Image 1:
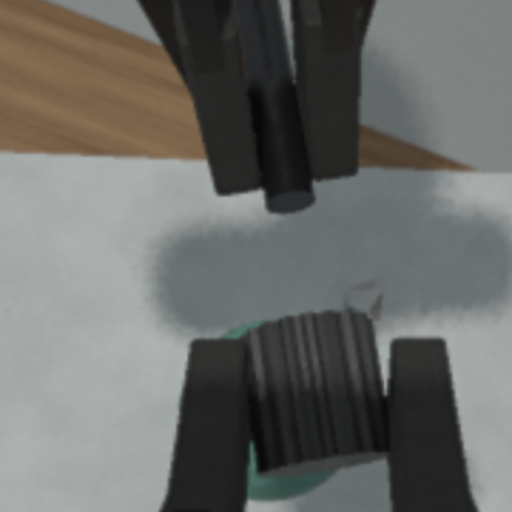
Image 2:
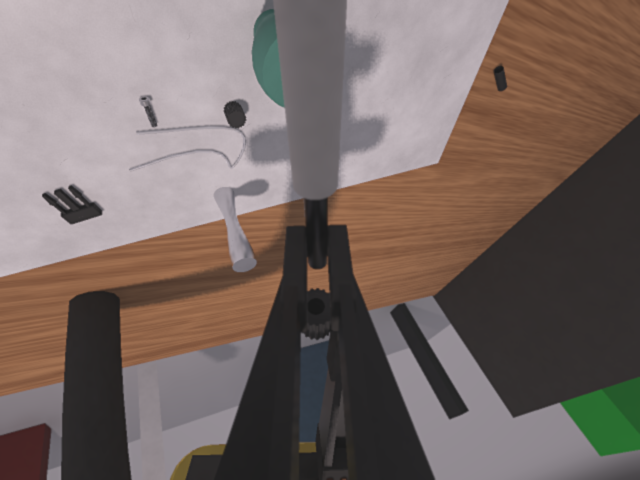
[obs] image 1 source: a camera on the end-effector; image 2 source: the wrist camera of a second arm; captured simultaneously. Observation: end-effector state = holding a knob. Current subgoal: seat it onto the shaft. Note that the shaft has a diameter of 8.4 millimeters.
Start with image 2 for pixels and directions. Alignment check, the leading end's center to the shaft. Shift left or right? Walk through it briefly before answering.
Leading end at [315, 306], shaft at [317, 261]
Gap along the axis ≈ 24.4 mm
Pushed straight on, it lands at [314, 280]
Its miss has a component of 3.5 px left
Scale that way ≈ 2.33 px/mm
Offset = 3.5 / 2.33 = 1.5 mm
=> right
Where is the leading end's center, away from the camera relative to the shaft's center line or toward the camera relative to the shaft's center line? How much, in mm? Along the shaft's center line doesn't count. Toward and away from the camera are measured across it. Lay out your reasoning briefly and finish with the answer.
Image 2: leading end at [315, 306], shaft at [317, 261]
Image 1: leading end at [305, 330], shaft at [290, 203]
Let g be the gap along the axis, d the offset away from image 2's camera, and s the offset to the right in image 2
s ≈ -1.5 mm
In image 2 it looks 21.5 mm out along the axis: 0.55 g - 0.83 d - 0.01 s = 21.5
In image 1 it looks 18.4 mm out along the axis: 0.91 g + 0.4 d + 0.02 s = 18.4
Solving: g = 24.5 mm, d = -9.7 mm
=> 9.7 mm toward
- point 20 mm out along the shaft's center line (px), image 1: [310, 319]
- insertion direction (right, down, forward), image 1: [-0.16, -0.96, 0.22]
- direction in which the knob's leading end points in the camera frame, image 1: [-0.16, -0.97, 0.20]
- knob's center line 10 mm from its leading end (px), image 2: [316, 314]
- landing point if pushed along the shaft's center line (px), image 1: [279, 178]
